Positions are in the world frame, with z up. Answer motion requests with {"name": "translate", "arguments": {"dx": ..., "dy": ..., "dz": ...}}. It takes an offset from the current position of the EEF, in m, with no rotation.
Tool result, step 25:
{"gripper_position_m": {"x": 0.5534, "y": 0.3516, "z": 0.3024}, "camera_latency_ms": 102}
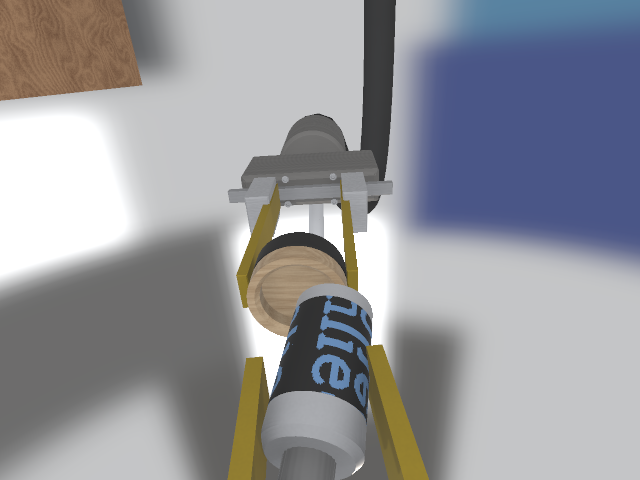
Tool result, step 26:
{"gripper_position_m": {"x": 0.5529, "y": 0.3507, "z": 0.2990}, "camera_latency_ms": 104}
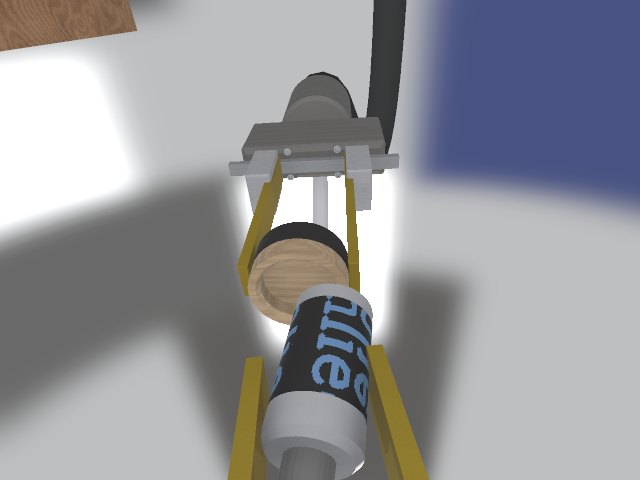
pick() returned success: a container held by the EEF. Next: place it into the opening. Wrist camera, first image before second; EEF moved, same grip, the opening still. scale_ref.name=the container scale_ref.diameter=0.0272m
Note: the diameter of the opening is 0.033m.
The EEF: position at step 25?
{"x": 0.5534, "y": 0.3516, "z": 0.3024}
